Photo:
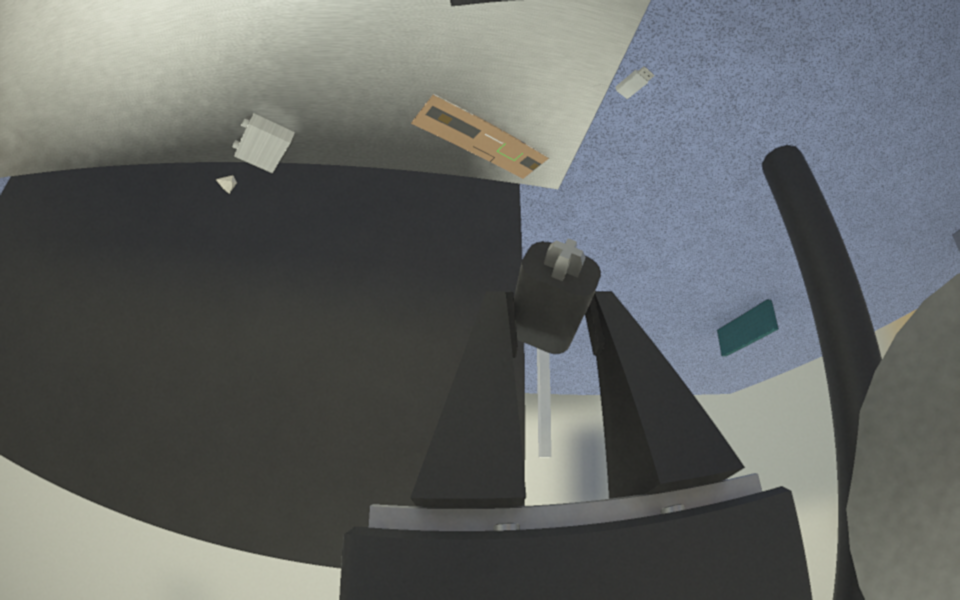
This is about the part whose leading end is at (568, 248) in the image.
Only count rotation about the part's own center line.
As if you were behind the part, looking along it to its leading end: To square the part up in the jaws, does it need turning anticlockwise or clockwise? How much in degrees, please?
26 deg clockwise
